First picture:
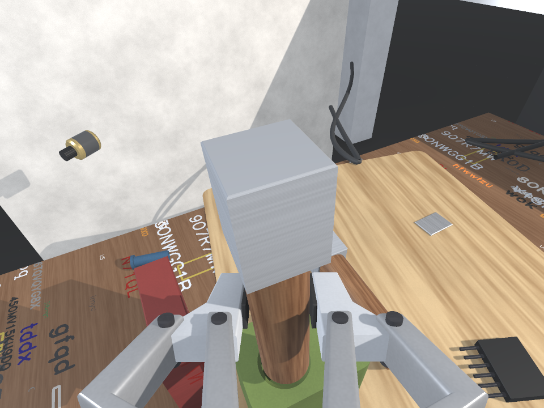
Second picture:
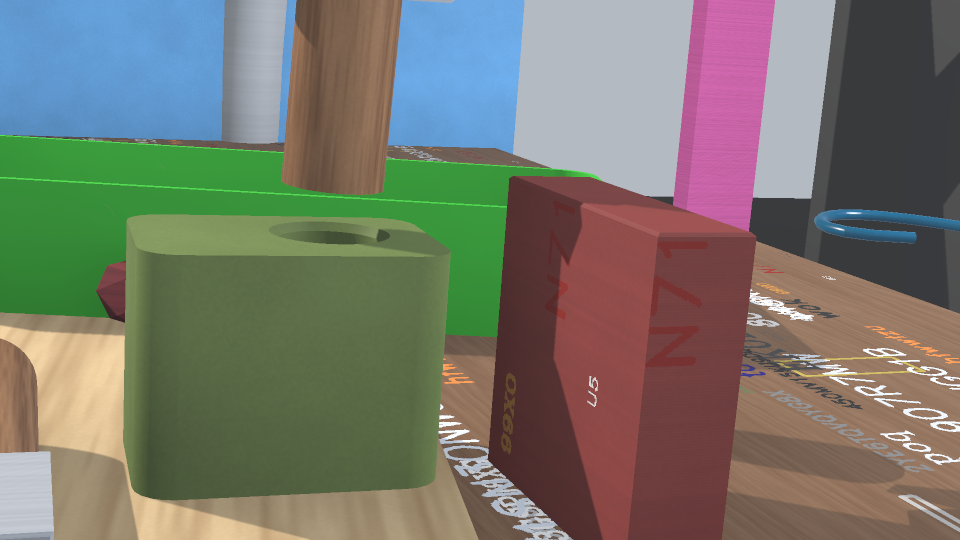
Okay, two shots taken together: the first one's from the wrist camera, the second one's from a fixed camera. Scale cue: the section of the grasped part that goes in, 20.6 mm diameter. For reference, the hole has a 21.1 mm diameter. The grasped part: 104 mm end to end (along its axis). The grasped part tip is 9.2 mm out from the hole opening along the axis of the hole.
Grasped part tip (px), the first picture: (285, 358)
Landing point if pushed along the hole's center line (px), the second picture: (330, 229)
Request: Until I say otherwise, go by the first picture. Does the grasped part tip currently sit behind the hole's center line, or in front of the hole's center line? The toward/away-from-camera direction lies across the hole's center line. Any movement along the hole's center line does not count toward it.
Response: In front
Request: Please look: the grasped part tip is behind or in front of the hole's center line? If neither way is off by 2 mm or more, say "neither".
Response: In front
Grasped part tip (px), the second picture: (332, 185)
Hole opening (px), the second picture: (329, 232)
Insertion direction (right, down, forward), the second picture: [-0.07, 0.98, 0.21]
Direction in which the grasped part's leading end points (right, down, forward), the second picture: [-0.11, 0.97, 0.21]
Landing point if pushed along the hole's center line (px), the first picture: (285, 367)
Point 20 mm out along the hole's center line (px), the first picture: (283, 339)
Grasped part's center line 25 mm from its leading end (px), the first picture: (282, 329)
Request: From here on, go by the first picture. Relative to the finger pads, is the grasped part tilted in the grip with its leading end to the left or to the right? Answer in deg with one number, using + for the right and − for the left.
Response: 3.0
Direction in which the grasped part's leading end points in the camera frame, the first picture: [0.07, 0.75, 0.66]
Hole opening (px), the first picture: (284, 359)
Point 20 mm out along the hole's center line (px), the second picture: (334, 133)
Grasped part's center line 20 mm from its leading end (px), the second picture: (341, 86)
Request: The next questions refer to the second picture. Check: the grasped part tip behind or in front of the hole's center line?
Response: Behind
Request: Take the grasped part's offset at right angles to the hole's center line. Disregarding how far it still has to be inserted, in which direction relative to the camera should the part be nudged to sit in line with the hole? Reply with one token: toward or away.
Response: toward
